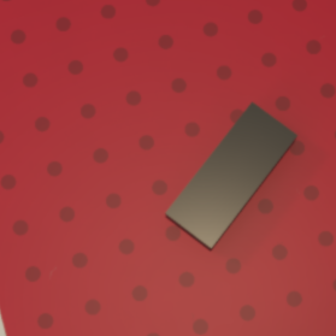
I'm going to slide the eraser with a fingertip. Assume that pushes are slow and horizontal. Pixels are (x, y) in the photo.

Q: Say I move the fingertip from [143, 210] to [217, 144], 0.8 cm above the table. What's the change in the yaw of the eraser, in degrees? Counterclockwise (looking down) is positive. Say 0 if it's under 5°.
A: 0
